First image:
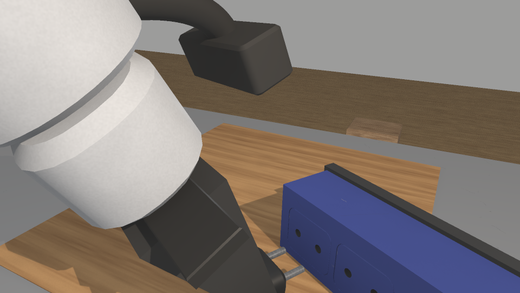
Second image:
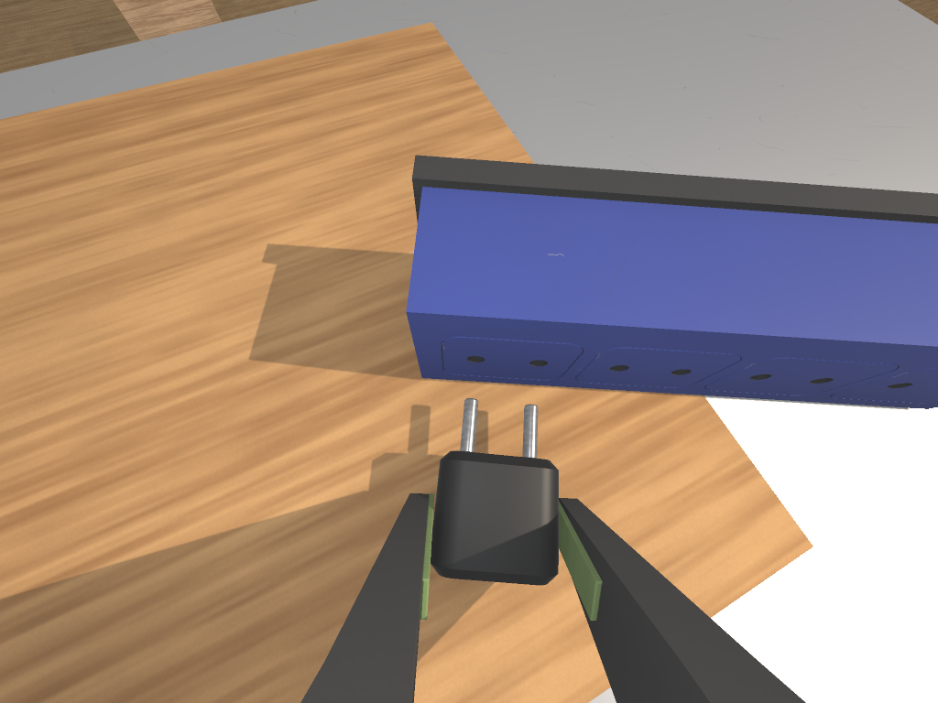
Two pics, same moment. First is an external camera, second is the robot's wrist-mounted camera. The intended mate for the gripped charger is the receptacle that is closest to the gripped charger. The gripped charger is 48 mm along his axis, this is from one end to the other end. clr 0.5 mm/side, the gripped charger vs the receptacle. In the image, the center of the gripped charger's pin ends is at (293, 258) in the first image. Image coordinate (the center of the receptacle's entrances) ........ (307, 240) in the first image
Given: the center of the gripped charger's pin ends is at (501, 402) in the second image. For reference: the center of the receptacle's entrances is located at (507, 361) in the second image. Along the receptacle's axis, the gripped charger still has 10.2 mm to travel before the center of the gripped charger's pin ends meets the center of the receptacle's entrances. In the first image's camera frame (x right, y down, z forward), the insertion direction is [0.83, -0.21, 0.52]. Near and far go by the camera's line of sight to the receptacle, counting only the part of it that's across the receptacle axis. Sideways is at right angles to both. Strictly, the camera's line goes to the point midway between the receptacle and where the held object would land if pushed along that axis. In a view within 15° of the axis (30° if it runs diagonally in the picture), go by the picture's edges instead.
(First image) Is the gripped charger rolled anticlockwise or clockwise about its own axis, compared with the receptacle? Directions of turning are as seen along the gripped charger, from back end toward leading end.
Clockwise

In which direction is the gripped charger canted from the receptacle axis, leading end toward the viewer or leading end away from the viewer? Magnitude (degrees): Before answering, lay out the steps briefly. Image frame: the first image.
Leading end at (293, 258)
10 mm back along its center line: (280, 264)
If it were straight, that would be at (280, 264)
The difference has a component of 0.5 px away from the viewer
At about 0.79 px/mm, that's 0.5 / 0.79 = 0.6 mm
Its back end leans asin(0.6 / 10) = 3° that way, so its leading end points toward the viewer
Answer: 3° toward

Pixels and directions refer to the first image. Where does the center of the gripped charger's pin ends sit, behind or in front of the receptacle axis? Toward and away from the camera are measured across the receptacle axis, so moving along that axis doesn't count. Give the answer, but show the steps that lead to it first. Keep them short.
The first image: leading end at (293, 258), receptacle at (307, 240)
The second image: leading end at (501, 402), receptacle at (507, 361)
Let g be the gap along the axis, d the offset away from the first image's camera, and s the offset downward in the first image
s ≈ 6.4 mm
In the first image it looks 12.5 mm out along the axis: 0.83 g + 0.56 d - 0.01 s = 12.5
In the second image it looks -1.6 mm across the axis (right is positive): -0.78 d + 0.63 s = -1.6
Solving: g = 10.3 mm, d = 7.2 mm
Answer: Behind
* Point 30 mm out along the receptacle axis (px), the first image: (268, 257)
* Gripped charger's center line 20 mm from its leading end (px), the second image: (497, 468)
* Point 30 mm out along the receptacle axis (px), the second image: (506, 464)
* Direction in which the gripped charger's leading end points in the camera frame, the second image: [0.09, -0.94, 0.33]
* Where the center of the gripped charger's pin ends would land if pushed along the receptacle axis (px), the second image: (502, 371)
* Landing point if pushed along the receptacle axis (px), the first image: (306, 252)

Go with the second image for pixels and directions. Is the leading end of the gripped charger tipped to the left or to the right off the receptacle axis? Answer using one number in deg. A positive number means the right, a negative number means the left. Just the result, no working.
+2

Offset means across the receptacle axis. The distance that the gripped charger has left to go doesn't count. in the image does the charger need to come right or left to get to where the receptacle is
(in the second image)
right

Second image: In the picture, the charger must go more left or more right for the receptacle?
More right
